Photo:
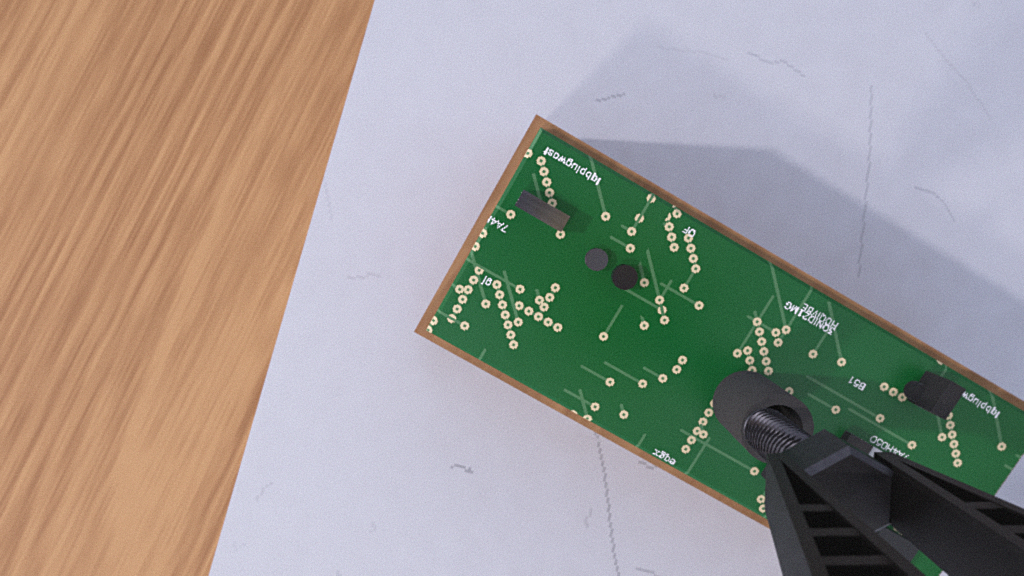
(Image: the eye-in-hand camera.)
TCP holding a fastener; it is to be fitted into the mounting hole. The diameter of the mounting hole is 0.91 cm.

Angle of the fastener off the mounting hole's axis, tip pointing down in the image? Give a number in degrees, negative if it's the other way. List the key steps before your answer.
Tip at (764, 428)
30 mm back along its center line: (848, 500)
If it were straight, that would be at (851, 505)
The difference has a component of 5.3 px up in the image
At about 7.2 px/mm, that's 5.3 / 7.2 = 0.7 mm
Its rear end leans asin(0.7 / 30) = 1° that way, so its tip points down in the image
=> 1

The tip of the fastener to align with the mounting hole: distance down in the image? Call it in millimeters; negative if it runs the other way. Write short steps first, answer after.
Tip at (764, 428), mounting hole at (777, 429)
Gap along the axis ≈ 1.3 mm
Pushed straight in, it lands at (761, 426)
Its miss has a component of 3.1 px up in the image
Scale that way ≈ 5.39 px/mm
Offset = 3.1 / 5.39 = 0.6 mm
=> 0.6
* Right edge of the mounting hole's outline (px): (802, 429)
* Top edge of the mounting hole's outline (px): (778, 404)
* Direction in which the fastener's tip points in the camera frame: [0.01, -0.10, 0.99]
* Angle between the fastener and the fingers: 2 degrees
